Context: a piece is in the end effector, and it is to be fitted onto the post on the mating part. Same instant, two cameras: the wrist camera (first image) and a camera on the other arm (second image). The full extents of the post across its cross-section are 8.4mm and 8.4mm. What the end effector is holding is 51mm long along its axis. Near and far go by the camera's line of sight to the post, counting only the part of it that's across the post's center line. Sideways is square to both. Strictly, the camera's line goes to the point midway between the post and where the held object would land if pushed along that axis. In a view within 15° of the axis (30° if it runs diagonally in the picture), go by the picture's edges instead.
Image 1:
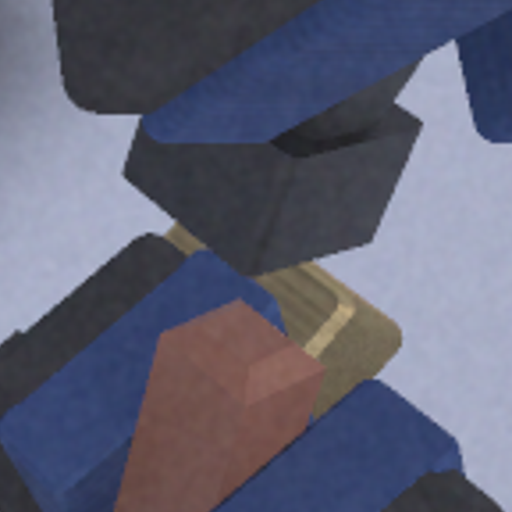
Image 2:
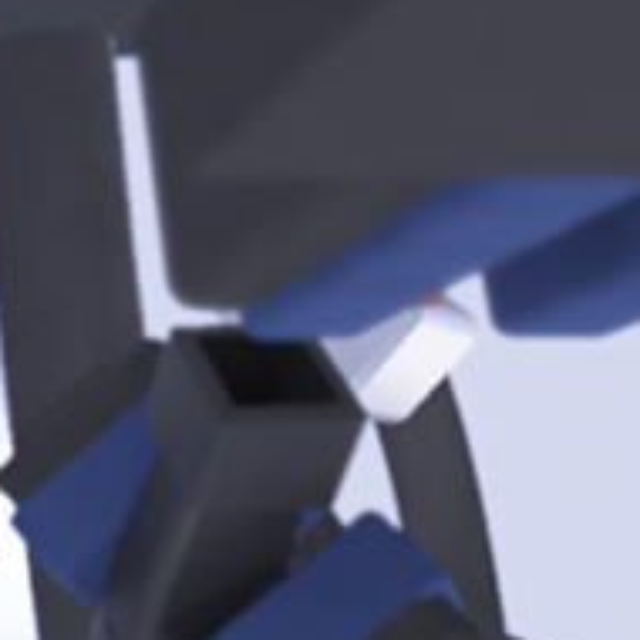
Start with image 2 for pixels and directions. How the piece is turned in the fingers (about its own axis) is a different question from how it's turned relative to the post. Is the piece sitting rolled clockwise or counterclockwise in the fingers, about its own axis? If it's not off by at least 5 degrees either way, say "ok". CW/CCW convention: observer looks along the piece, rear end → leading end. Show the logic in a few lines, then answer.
Across its leading end, its midline runs from [193, 370] to [340, 366]
Square in the fingers, that would run from [210, 390] to [321, 347]
So it's rolled about 23° counterclockwise
Answer: Counterclockwise

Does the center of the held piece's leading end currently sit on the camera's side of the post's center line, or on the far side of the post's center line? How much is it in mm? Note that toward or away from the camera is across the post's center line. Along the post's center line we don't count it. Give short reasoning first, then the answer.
Leading end at [266, 368], post at [347, 284]
Gap along the axis ≈ 14.6 mm
Pushed straight on, it lands at [324, 241]
Its miss has a component of 32.6 px away from the camera
Scale that way ≈ 8.32 px/mm
Offset = 32.6 / 8.32 = 3.9 mm
Answer: Far side, 3.9 mm

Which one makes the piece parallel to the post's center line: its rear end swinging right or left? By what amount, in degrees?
Left, 4 degrees

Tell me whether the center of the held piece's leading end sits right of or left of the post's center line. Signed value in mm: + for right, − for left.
-2.7

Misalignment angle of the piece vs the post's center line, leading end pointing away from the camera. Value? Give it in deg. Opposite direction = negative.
5

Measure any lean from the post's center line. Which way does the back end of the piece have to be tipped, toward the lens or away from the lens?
Away from the lens
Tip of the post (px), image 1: [247, 333]
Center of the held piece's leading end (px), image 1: [243, 208]
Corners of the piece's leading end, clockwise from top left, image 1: [114, 174], [240, 143], [377, 244], [245, 283]
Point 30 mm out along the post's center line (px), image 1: [344, 13]
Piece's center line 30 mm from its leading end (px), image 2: [185, 608]
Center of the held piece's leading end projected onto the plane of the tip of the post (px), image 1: [201, 355]

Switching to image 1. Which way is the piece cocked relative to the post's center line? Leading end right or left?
Left

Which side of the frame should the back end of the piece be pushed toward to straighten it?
Left
